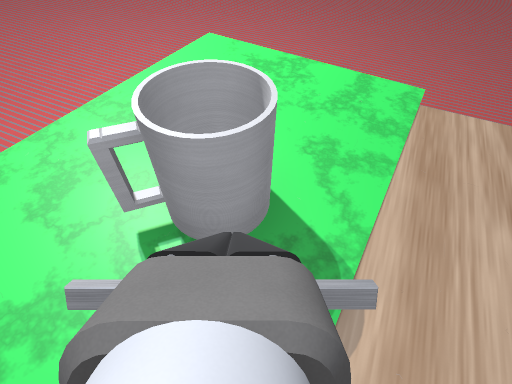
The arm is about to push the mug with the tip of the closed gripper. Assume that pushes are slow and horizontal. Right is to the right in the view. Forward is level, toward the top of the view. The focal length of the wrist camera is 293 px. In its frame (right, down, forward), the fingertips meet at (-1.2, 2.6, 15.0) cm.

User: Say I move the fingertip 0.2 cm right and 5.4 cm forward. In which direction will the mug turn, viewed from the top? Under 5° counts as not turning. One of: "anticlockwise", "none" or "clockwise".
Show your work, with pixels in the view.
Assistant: The push goes from (232, 242) to (239, 167).
In the view, it goes mostly up.
The center of mass is at (206, 164). Projected to the push's height, it's at (204, 150).
The push's line passes right of the center of mass.
Pushing up, right of the center of mass, turns it counterclockwise.
Answer: anticlockwise
